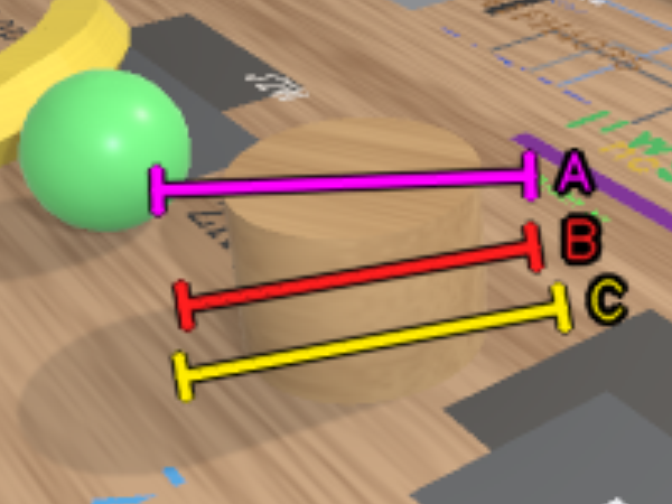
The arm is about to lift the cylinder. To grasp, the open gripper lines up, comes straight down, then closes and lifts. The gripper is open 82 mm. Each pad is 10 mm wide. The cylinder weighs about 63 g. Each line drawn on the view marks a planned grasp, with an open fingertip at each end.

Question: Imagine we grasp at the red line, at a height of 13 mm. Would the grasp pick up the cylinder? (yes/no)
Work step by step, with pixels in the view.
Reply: Open fingertips: (184, 305) and (533, 247)
Way in: clear.
The fingers overlap it by 29 mm from their tips.
Width at the pads: 56 mm
Once gripped, the pads press on it head-on.
Weight: about 63 g
Center of mass: (360, 253), 4 mm horizontally from the middle of where it's gripped
The pads can hold that.
Answer: yes
